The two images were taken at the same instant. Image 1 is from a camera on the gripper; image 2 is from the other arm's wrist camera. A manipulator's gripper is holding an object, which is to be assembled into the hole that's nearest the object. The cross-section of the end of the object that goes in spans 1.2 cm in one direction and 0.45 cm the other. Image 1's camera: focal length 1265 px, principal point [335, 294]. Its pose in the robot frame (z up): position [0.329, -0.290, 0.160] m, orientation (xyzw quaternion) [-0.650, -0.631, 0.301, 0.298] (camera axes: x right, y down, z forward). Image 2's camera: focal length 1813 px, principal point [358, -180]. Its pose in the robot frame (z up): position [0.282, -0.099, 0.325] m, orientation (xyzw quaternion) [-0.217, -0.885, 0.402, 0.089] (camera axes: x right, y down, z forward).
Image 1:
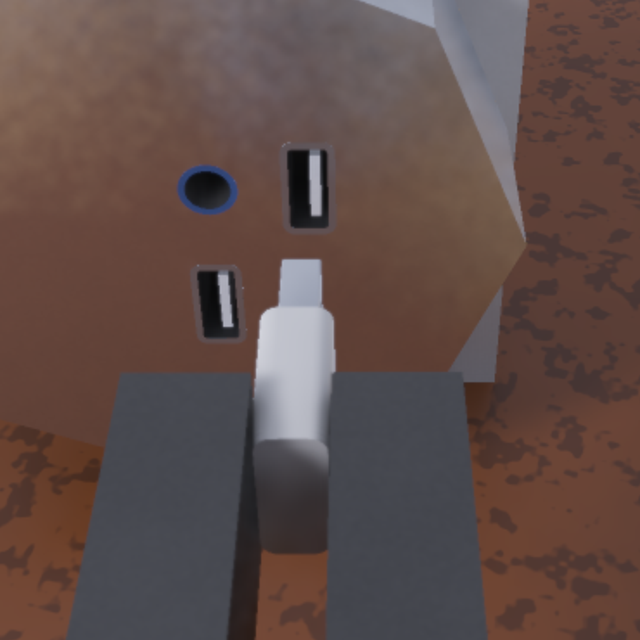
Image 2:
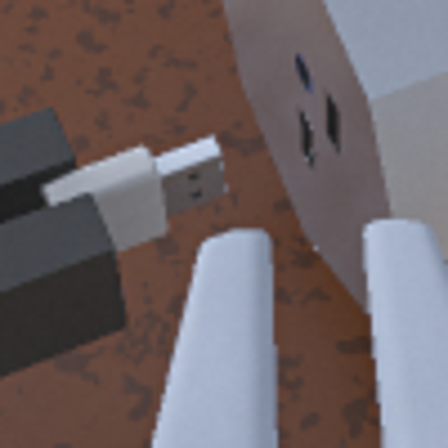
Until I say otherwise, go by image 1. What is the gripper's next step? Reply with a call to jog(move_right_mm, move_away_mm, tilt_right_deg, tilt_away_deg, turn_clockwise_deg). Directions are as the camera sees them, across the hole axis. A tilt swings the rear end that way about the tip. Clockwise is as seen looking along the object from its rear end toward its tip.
jog(0.0, 0.1, 0, 0, 0)
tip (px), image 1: [303, 297]
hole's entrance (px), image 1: [308, 189]
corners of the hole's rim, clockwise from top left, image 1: [286, 149], [327, 148], [329, 228], [290, 228]
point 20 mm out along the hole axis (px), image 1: [303, 286]
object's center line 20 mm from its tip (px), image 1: [297, 419]
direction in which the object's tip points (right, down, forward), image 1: [0.01, -0.64, 0.77]
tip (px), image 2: [220, 165]
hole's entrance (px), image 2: [333, 123]
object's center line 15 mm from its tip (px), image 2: [141, 195]
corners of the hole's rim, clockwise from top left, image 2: [326, 90], [338, 110], [339, 155], [328, 134]
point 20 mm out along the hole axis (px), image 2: [232, 161]
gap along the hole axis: 2.2 cm
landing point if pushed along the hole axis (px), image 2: [333, 122]
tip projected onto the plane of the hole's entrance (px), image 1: [308, 188]

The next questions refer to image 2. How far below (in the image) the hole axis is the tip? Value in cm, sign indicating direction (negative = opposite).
0.0
